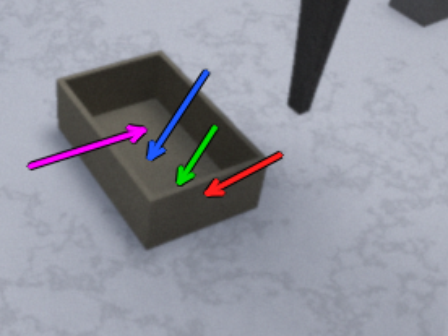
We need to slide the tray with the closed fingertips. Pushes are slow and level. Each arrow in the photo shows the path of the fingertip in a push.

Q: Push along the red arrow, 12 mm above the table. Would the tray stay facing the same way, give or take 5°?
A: No
